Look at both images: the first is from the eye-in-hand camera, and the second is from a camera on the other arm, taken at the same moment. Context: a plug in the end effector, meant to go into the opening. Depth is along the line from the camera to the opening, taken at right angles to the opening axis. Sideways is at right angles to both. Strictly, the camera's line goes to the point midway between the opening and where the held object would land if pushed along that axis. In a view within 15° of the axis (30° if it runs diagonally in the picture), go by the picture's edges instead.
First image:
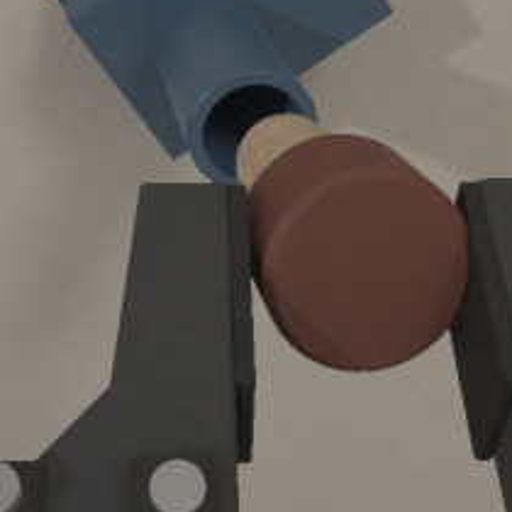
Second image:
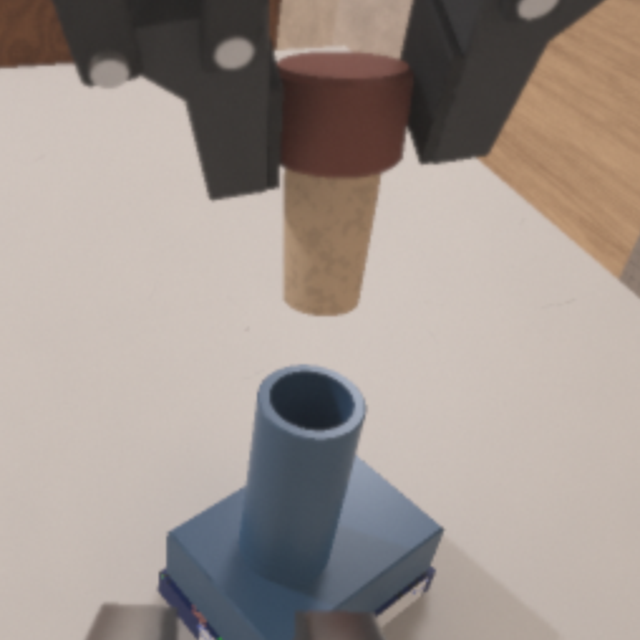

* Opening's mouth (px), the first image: x=253, y=132
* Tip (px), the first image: x=284, y=161
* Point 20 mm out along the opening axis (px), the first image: x=284, y=190
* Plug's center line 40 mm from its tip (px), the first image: x=369, y=271
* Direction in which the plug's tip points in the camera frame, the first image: [-0.13, -0.18, 0.98]
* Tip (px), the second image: x=320, y=298
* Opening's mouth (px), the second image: x=311, y=399
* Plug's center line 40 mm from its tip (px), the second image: x=341, y=69
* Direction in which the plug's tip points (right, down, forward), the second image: [0.01, 0.87, 0.50]
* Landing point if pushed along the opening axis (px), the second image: x=305, y=382
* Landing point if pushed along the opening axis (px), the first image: x=252, y=104
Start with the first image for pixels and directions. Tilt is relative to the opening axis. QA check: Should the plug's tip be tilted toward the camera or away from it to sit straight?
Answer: The tip should be tilted 9° toward the camera.
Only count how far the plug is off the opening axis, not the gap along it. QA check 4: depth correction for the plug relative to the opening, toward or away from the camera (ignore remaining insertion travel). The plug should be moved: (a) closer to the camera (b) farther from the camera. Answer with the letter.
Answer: b
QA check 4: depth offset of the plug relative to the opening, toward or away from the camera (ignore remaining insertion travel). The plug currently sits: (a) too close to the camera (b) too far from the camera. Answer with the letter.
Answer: a
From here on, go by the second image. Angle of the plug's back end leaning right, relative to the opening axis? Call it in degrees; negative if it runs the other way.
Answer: -4
